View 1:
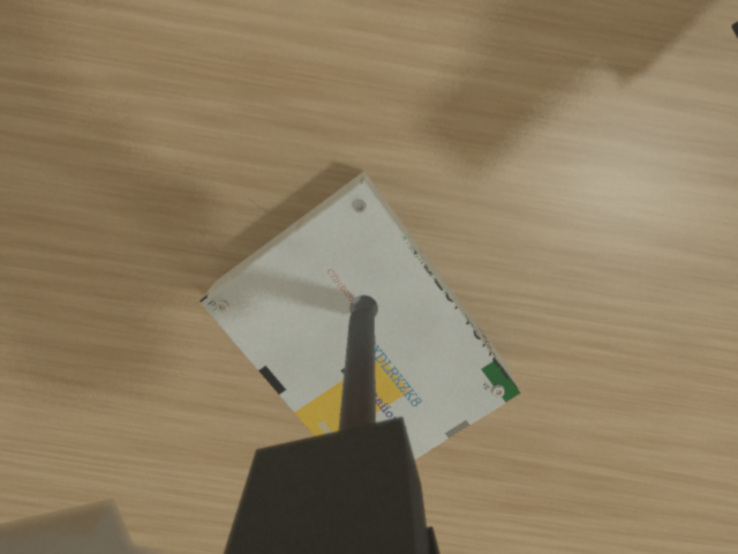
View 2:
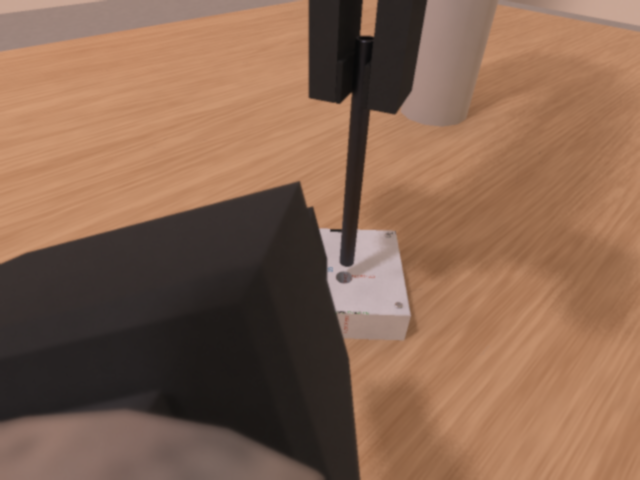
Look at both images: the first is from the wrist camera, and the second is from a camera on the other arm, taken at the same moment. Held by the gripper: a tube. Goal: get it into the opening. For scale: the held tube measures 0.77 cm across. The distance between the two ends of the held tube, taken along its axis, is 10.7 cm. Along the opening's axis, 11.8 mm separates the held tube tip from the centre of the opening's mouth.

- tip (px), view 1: (361, 320)
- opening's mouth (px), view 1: (363, 308)
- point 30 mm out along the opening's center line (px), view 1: (362, 347)
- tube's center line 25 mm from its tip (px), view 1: (360, 356)
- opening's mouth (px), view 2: (344, 277)
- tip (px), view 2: (346, 261)
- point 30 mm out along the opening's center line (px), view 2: (347, 235)
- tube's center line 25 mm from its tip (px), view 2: (350, 224)
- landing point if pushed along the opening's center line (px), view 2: (345, 277)
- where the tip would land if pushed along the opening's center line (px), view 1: (362, 307)
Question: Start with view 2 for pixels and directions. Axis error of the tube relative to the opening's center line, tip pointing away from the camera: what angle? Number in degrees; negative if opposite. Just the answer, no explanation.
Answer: 0
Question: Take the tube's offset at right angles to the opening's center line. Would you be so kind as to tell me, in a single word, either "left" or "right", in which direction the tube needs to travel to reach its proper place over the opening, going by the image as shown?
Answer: left
